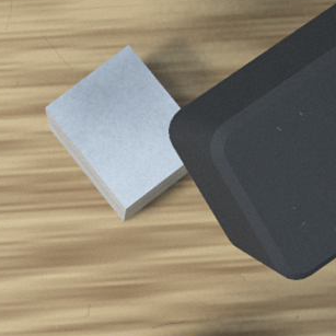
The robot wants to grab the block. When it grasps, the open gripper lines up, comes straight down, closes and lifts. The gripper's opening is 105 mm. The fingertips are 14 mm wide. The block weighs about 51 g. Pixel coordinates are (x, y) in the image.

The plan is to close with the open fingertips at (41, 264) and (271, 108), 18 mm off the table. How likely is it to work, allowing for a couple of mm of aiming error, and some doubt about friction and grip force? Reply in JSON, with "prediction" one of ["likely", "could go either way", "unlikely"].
{"prediction": "likely"}
